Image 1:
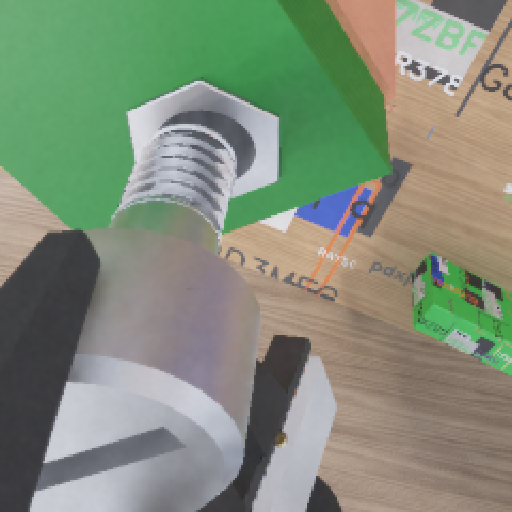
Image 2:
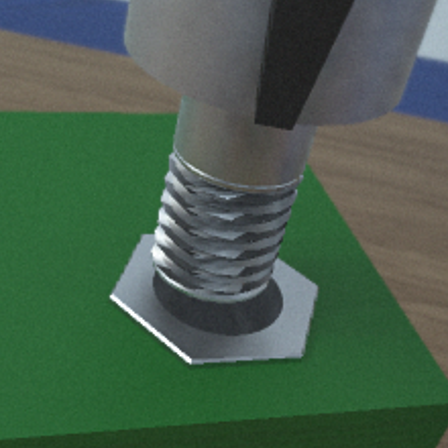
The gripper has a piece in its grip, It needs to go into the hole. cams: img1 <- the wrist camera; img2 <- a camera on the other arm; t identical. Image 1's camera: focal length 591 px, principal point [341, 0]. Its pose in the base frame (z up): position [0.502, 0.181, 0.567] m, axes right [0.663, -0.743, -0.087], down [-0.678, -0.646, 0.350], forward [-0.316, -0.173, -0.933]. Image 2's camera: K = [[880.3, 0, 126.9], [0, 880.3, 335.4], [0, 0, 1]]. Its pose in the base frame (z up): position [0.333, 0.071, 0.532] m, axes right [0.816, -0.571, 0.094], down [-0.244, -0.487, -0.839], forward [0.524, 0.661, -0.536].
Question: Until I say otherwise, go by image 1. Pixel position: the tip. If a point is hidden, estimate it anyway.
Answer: [191, 158]
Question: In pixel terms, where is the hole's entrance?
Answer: [205, 149]
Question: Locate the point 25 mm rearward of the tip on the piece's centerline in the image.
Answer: [157, 260]
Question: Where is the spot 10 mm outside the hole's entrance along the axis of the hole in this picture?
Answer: [195, 185]
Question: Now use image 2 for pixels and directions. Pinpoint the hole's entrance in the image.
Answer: [218, 290]
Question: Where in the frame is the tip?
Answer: [210, 267]
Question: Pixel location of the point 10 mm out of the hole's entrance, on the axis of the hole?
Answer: [231, 240]
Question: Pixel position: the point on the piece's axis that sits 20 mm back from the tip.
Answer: [238, 156]
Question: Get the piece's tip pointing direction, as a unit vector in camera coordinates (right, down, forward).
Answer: [-0.15, 0.76, 0.64]
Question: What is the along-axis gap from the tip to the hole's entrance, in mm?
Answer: 3.4
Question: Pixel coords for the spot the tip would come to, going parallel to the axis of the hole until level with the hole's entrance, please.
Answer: [205, 283]
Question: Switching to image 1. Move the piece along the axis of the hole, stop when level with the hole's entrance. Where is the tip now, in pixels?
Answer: [194, 146]
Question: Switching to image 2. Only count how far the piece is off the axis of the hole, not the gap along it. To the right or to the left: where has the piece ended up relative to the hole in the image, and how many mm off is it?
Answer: To the left, 2.2 mm
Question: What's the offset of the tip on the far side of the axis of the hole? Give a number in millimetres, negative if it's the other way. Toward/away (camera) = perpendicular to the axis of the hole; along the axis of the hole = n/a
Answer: +0.8
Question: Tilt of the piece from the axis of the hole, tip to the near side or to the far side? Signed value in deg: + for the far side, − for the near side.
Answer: -2.9
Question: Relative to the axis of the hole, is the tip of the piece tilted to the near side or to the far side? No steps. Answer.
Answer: Near side
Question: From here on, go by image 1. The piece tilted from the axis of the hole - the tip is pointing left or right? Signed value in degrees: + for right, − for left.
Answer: +1.1
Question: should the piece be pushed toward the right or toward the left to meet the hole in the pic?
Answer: toward the right
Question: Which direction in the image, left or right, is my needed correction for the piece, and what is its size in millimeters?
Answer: Right, 2.3 mm
